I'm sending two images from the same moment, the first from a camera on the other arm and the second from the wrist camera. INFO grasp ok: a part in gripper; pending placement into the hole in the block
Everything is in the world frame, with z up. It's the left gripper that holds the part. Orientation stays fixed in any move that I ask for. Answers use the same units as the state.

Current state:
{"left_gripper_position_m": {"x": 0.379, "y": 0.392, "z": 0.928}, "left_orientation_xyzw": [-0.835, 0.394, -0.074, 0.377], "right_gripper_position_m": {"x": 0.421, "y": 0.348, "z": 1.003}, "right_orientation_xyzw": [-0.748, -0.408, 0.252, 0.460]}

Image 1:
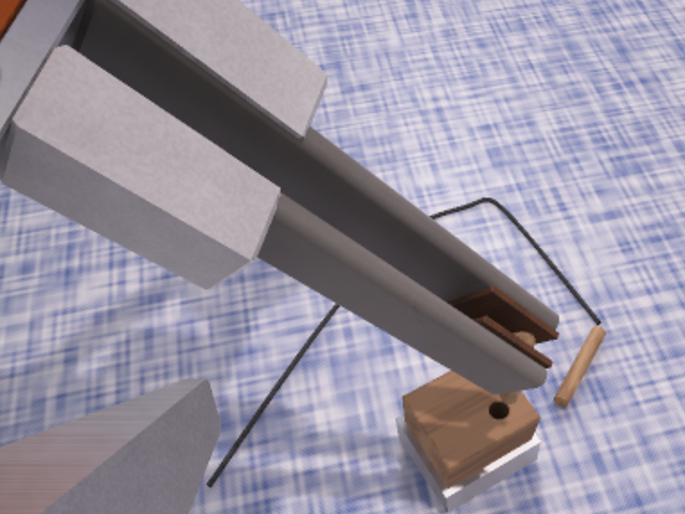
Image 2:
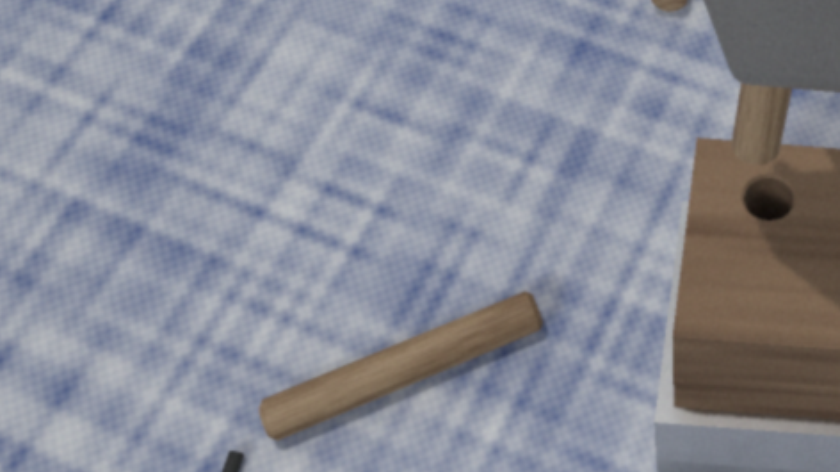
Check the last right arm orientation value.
[-0.748, -0.408, 0.252, 0.460]

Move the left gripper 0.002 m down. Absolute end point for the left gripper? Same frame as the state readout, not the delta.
{"x": 0.379, "y": 0.392, "z": 0.926}
